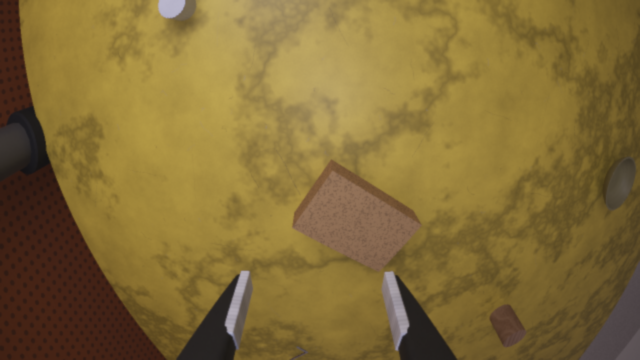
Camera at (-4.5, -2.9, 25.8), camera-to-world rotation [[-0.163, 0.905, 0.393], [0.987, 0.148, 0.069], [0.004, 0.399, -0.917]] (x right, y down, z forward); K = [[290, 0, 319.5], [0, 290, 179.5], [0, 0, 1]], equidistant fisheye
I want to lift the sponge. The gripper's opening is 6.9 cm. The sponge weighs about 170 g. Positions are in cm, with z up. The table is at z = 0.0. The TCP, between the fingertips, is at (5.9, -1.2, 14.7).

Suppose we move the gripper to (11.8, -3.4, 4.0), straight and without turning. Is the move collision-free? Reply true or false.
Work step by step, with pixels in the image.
Path of the gripper's tip: (317, 282) to (284, 244)
Height above the table: 14.7 cm to 4.0 cm
Nothing is in the way.
Answer: true

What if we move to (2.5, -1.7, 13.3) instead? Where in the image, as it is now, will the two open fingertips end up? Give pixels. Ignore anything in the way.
(249, 210) and (386, 211)

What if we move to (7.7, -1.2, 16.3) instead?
(246, 322) and (377, 324)

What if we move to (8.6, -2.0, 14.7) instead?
(237, 309) and (356, 312)

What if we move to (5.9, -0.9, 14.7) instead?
(257, 281) and (388, 281)
